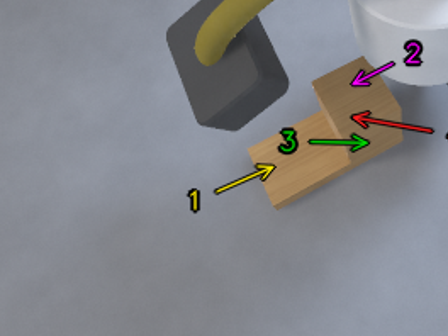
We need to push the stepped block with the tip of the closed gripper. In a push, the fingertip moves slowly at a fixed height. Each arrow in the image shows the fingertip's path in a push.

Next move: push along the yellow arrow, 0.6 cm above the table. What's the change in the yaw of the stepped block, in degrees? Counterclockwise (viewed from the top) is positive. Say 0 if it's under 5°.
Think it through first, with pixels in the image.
The push goes from (216, 191) to (272, 167).
In the image, it goes mostly right.
The center of mass is at (345, 123). Projected to the push's height, it's at (348, 132).
The push's line passes through the center of mass.
Pushing right, through the center of mass, slides it with almost no turn.
Answer: 0
